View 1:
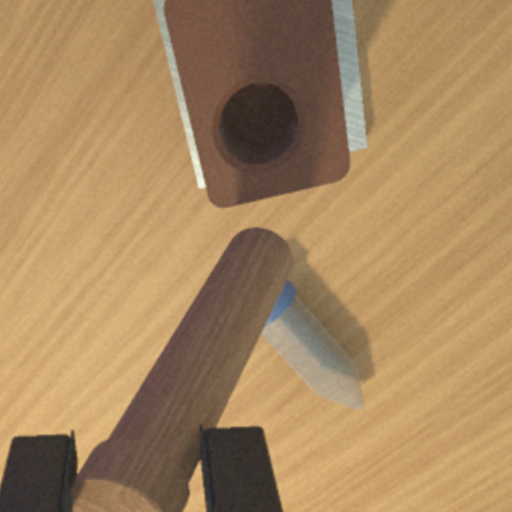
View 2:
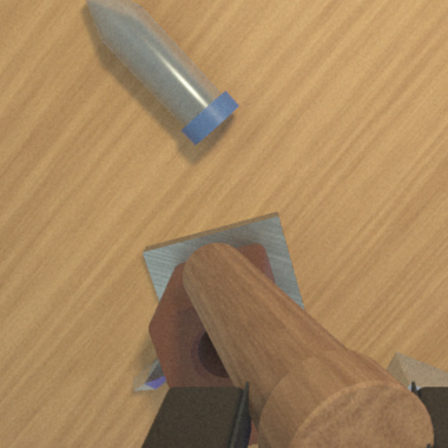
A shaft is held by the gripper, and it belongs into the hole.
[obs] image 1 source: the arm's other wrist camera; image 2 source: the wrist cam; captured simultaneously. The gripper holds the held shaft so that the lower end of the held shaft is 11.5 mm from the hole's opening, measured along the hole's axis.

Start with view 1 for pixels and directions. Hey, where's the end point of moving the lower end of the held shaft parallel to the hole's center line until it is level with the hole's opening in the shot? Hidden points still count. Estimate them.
(259, 242)
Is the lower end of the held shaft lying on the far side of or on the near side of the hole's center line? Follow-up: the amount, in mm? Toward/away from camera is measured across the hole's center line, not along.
far side, 34.7 mm
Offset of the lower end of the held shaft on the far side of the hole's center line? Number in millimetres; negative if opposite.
34.7
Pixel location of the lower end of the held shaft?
(259, 258)
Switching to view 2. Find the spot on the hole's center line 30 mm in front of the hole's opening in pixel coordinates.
(222, 405)
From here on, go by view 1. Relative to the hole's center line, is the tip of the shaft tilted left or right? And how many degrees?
right, 16°
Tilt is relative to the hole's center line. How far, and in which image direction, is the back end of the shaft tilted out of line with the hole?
16° to the left
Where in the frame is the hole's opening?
(258, 127)
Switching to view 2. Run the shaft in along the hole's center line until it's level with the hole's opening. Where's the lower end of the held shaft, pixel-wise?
(218, 261)
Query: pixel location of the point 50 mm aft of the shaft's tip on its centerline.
(256, 327)
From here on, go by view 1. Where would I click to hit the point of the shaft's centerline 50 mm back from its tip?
(205, 357)
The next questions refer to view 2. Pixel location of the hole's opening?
(228, 353)
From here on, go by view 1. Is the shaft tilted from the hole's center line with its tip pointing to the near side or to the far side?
near side
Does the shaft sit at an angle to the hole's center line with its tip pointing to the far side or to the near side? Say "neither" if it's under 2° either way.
near side
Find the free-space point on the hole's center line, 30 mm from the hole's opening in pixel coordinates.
(258, 161)
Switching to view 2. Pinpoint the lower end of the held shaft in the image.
(215, 274)
